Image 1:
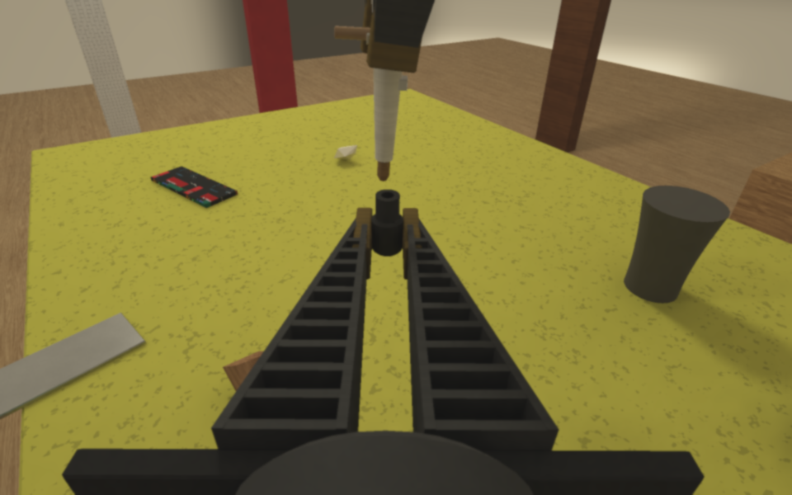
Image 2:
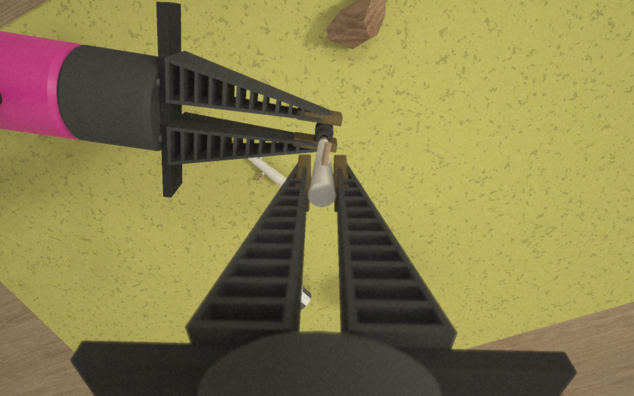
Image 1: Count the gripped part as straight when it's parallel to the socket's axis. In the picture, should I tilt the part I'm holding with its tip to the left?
No

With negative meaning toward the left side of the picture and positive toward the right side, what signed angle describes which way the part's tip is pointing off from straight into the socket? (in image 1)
-2°

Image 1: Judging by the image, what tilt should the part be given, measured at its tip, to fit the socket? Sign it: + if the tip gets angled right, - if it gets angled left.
2°

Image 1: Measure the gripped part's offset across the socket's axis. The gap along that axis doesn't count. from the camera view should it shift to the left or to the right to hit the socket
to the right

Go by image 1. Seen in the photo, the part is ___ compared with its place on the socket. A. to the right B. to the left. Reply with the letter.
B
